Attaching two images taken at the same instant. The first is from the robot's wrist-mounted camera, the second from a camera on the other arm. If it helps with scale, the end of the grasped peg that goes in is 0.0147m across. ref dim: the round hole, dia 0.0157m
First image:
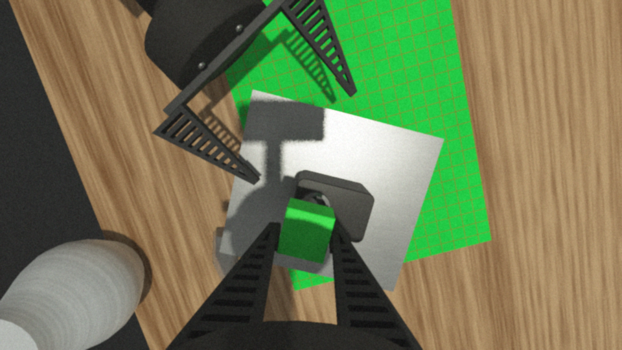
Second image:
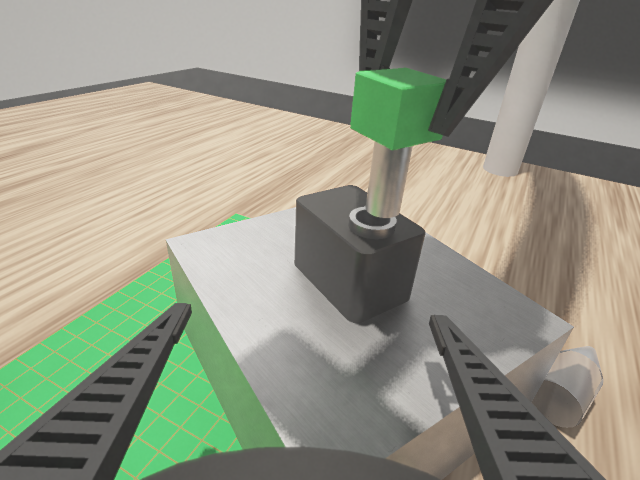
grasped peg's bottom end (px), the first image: (307, 207)
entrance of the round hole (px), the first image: (315, 206)
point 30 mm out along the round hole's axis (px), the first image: (316, 221)
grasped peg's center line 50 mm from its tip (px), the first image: (305, 233)
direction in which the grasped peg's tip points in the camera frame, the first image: [0.01, -0.15, 0.99]
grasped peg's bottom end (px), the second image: (382, 208)
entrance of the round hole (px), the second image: (372, 217)
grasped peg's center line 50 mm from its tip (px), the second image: (402, 86)
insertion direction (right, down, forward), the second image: [-0.06, 0.84, 0.54]
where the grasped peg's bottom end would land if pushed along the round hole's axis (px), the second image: (380, 223)
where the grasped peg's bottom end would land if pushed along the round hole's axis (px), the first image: (307, 204)
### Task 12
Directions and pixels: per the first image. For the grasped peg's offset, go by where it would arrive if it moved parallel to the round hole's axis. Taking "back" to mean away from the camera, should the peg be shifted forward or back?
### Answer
back
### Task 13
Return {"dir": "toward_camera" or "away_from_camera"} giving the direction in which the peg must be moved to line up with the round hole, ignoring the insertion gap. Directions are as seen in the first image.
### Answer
{"dir": "away_from_camera"}
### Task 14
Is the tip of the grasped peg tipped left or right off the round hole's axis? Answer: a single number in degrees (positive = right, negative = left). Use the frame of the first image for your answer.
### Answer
1
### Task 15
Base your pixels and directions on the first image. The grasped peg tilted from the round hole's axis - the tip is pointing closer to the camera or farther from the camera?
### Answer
farther
